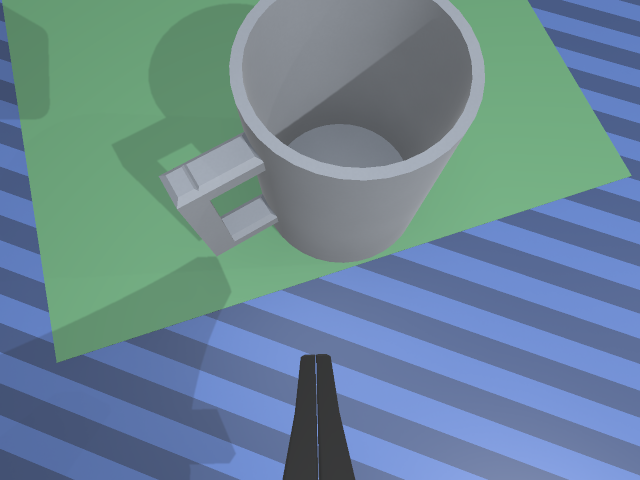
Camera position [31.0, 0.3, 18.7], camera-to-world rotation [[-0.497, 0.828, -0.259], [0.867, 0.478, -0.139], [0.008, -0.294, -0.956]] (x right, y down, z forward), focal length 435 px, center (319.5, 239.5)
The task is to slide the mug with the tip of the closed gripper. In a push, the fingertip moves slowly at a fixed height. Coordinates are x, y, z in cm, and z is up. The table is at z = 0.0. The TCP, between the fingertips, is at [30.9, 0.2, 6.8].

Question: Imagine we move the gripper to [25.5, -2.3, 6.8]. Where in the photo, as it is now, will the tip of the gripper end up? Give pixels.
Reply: [331, 163]

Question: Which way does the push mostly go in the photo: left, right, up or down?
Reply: up

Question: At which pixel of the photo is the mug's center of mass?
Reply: [331, 157]

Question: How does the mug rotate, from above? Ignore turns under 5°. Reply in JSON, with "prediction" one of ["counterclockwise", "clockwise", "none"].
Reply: {"prediction": "none"}
